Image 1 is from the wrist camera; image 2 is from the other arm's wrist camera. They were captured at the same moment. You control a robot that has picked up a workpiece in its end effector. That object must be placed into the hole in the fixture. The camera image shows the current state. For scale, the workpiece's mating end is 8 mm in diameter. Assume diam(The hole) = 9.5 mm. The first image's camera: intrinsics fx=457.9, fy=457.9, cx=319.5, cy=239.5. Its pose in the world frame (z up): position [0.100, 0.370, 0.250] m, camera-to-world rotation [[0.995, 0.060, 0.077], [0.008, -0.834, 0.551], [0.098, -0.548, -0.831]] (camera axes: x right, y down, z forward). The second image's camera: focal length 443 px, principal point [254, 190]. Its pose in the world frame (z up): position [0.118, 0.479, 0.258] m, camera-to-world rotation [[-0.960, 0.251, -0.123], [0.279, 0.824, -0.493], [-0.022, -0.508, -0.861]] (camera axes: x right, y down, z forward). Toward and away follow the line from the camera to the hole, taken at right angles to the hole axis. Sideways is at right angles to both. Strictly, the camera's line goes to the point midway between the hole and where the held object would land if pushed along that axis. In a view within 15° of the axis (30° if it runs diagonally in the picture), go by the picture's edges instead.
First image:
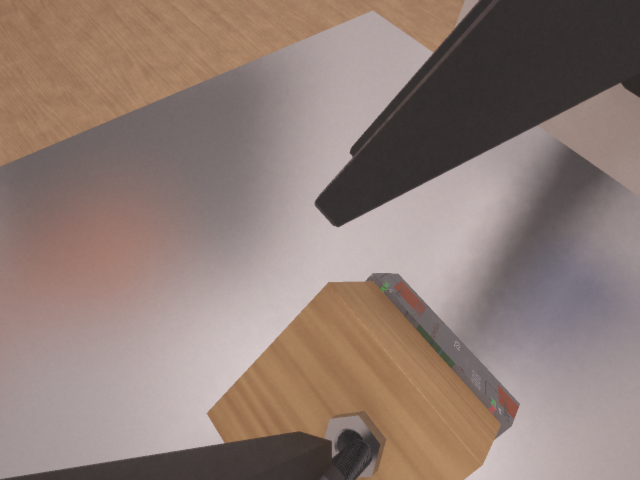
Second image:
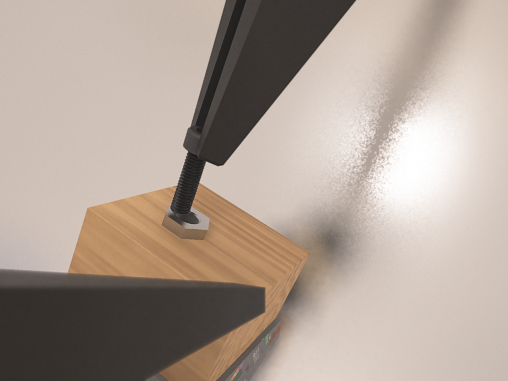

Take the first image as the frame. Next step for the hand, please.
Swing the workpiece's back end 4.0° away from the camera, pivoting on its leading end. Shift the workpiece 3.1 mm up in the image and 2.8 mm away from the camera. Then slide it straight in.
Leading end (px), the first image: [360, 452]
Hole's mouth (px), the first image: [350, 446]
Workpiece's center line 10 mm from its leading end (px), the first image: [348, 464]
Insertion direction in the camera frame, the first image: [0.47, 0.07, 0.88]
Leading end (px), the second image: [179, 210]
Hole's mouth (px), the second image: [188, 216]
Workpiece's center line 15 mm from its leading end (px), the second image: [190, 177]
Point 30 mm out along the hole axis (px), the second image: [215, 149]
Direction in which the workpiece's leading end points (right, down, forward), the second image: [-0.33, 0.85, 0.40]
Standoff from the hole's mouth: 1.7 mm
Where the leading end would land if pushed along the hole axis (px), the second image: [178, 214]
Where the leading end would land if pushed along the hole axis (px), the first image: [362, 451]
